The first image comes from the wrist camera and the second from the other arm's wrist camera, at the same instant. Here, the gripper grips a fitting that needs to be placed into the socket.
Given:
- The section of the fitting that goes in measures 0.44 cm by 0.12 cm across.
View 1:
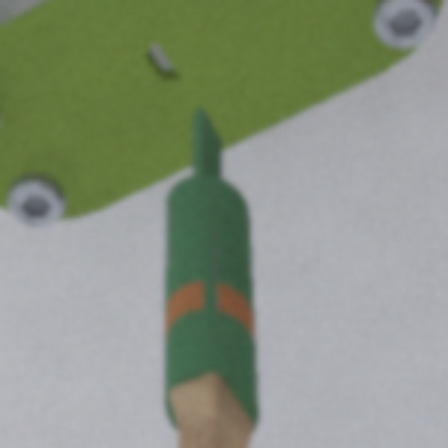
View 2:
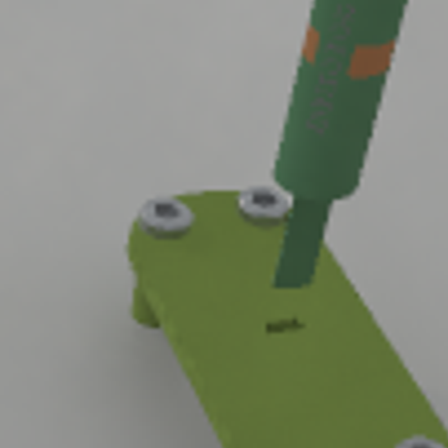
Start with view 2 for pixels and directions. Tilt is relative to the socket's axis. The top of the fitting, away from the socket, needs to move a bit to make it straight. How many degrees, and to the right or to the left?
2.2° to the left
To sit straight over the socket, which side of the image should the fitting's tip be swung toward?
Right
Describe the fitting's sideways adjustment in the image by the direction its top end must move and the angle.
Left, 2.2°
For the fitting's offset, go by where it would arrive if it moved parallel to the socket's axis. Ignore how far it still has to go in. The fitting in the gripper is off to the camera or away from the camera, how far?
To the camera, 4 mm.
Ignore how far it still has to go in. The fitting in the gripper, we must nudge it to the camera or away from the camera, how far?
Away from the camera, 4 mm.
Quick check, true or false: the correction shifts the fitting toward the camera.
False
